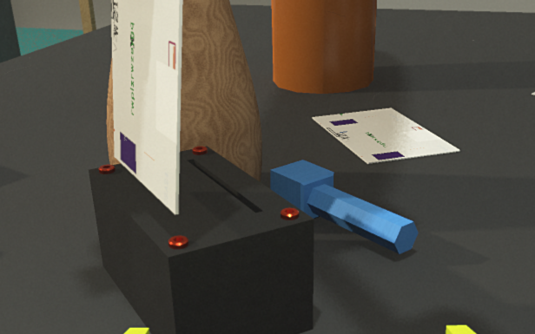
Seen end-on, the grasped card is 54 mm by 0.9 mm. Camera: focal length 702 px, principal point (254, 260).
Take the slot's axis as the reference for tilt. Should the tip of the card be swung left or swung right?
It should be swung right.
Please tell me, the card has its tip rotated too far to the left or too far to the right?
Too far to the left.
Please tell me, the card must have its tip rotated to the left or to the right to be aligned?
To the right.
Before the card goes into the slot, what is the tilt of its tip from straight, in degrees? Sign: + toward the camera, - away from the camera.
+2°
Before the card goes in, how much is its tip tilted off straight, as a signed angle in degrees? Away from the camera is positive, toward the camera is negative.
-2°
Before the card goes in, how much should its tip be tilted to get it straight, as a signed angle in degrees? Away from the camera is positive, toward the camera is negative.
+2°
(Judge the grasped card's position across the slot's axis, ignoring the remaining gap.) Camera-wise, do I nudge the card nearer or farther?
farther
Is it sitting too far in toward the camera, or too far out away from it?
Too far in toward the camera
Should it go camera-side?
No.
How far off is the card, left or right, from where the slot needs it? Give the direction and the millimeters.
25.3 mm left
